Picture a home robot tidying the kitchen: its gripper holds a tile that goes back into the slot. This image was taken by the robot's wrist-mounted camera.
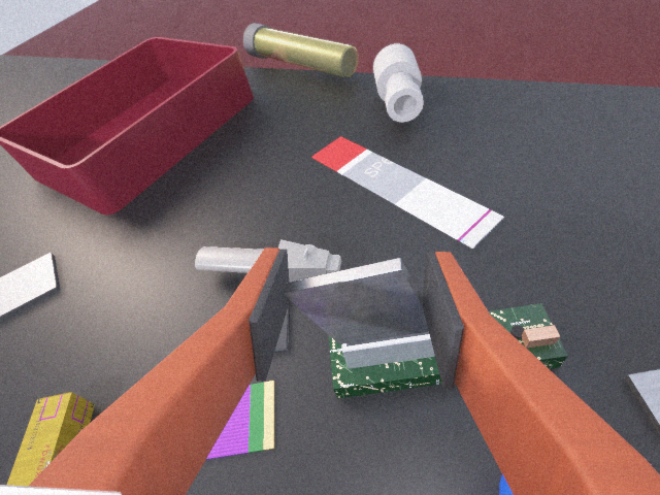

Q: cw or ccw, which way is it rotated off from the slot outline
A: cw

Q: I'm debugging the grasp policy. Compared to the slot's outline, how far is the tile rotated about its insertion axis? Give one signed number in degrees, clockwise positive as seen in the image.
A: 8°

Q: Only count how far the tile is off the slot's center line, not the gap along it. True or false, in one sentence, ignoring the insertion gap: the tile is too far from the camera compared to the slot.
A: False, it is not too far from the camera.

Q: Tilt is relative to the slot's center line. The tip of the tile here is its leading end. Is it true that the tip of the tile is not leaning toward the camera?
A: Yes

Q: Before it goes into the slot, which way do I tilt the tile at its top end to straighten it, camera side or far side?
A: Far side

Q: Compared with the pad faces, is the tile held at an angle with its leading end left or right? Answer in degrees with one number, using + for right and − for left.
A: 23

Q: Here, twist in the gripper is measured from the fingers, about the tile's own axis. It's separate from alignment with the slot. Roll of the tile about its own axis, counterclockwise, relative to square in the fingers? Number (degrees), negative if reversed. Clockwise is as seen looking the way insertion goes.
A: 1

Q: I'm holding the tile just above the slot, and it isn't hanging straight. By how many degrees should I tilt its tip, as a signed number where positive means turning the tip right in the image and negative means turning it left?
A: -15°

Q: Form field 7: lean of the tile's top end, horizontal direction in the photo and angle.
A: Left, 15°
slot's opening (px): (390, 334)
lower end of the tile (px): (385, 333)
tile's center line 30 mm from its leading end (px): (348, 288)
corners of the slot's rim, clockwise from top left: (345, 336), (435, 322), (438, 332), (346, 346)
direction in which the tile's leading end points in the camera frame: [0.42, 0.54, 0.73]

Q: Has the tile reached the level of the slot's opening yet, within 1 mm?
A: no
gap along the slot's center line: 15 mm
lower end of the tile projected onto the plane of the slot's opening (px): (387, 352)
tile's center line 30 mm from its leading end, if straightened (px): (378, 279)
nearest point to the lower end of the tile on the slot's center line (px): (388, 313)
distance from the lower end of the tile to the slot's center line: 7 mm
